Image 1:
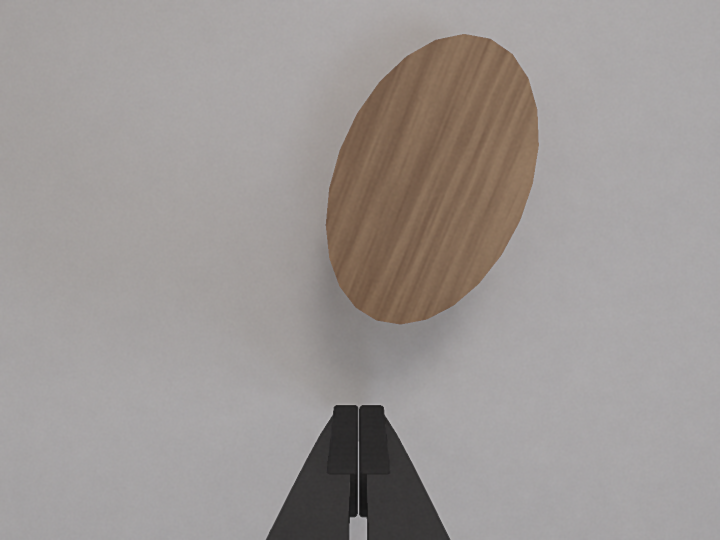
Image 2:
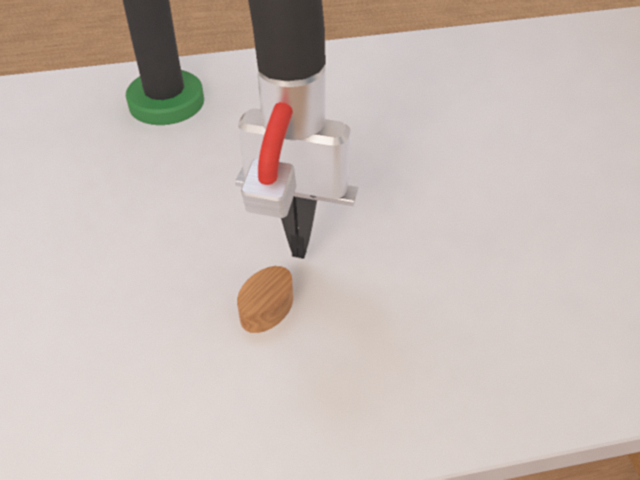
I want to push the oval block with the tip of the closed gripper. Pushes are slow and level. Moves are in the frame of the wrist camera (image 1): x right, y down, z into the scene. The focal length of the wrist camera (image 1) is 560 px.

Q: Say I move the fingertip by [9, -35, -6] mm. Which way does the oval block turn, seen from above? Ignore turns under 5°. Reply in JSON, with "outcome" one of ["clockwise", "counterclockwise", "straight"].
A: {"outcome": "straight"}

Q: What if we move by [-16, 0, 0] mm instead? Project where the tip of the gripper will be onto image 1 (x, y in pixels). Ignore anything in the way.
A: [290, 423]

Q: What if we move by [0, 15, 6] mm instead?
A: [358, 476]

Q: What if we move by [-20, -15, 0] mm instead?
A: [274, 359]

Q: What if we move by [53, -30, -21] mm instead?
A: [622, 303]
